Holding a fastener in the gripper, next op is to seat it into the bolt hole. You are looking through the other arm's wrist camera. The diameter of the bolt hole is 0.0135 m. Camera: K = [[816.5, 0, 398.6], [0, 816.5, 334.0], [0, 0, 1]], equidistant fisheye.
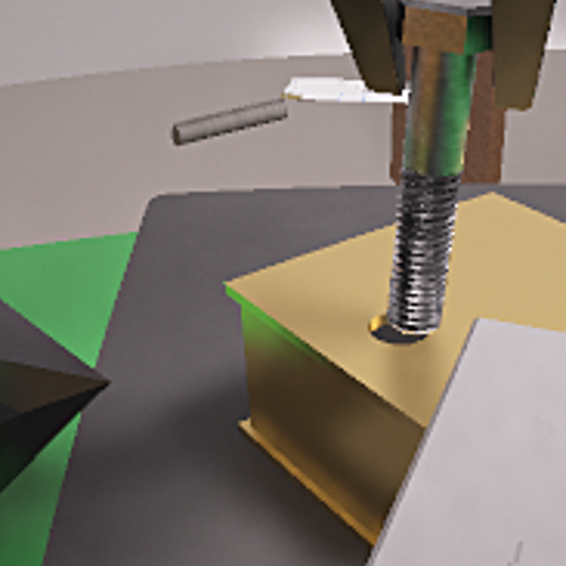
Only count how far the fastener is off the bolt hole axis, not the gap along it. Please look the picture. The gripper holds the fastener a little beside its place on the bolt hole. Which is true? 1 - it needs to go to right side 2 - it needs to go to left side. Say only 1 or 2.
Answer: 2
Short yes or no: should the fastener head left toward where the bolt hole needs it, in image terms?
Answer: Yes
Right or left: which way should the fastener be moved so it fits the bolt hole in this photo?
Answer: left
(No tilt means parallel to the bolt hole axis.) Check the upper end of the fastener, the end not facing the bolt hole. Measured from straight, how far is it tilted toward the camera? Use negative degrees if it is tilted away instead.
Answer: 3°
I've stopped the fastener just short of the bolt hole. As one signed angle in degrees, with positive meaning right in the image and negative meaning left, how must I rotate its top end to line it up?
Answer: -3°
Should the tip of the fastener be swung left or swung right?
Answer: It should be swung right.
